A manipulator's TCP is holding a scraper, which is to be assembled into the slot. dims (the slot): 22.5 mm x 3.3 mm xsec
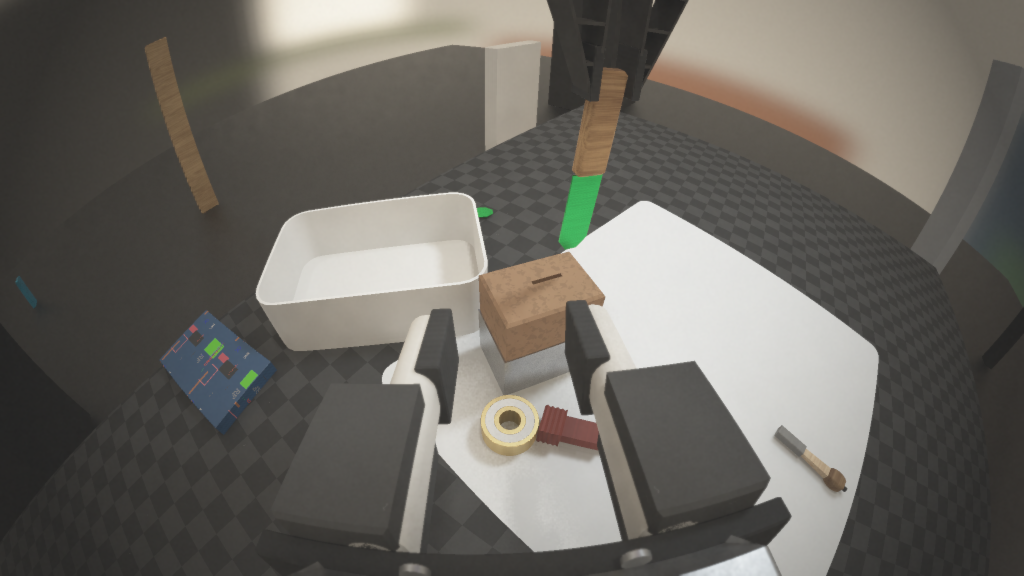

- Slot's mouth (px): [547, 278]
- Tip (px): [570, 248]
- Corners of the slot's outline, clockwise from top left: [531, 281], [560, 273], [562, 276], [533, 284]
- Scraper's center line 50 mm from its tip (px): [585, 183]
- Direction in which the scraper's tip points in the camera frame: [-0.08, 0.70, 0.71]
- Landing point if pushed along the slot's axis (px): [566, 273]

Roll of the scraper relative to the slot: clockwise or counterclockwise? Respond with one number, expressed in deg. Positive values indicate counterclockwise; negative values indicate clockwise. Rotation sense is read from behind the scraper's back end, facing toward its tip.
0

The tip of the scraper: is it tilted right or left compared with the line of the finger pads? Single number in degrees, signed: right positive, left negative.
-2

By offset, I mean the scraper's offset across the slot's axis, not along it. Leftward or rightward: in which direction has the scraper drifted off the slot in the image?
Rightward

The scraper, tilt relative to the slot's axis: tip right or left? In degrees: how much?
Left, 3°

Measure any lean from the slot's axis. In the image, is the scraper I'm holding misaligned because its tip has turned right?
No

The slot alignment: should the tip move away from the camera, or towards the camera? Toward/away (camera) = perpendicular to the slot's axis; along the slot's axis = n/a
Towards
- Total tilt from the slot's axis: 4°
